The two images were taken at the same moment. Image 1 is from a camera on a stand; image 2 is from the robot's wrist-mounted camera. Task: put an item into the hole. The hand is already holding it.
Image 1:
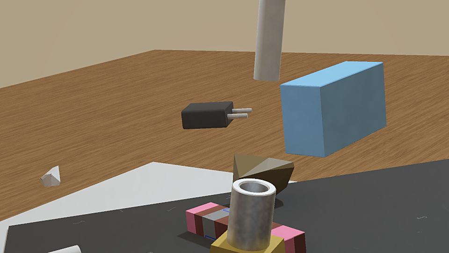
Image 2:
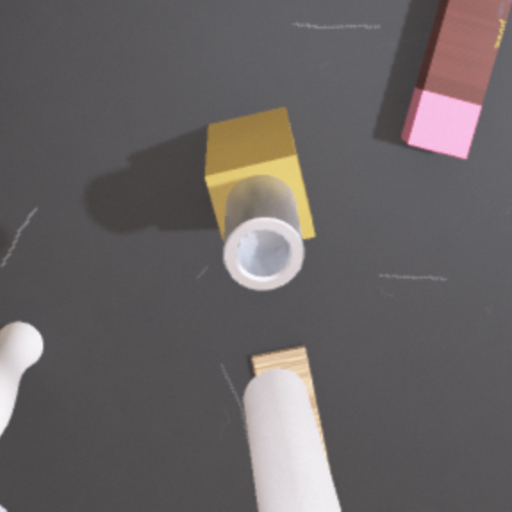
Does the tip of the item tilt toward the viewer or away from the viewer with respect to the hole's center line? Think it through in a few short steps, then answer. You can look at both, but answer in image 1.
If it were straight, the item would be seen about 76° from end-on
It's seen about 82° from end-on
Its tail end leans 82 - 76 = 6° away from the viewer, so its tip points toward the viewer
Answer: Toward

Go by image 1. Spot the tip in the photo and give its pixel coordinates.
(266, 79)

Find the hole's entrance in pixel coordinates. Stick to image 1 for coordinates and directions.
(254, 186)

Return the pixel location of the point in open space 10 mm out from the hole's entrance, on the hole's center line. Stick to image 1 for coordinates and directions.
(256, 164)

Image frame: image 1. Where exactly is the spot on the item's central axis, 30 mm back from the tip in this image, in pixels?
(272, 5)

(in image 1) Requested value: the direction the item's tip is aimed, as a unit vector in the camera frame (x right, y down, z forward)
[-0.07, 0.98, 0.19]

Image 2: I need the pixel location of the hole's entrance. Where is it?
(263, 255)

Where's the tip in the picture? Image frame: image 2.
(275, 397)

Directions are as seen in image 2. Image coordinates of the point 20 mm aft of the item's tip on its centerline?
(294, 487)

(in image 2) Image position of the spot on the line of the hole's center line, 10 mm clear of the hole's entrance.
(265, 278)

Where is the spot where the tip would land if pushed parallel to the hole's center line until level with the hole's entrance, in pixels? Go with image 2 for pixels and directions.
(266, 255)

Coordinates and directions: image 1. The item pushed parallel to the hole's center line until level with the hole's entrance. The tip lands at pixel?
(254, 186)
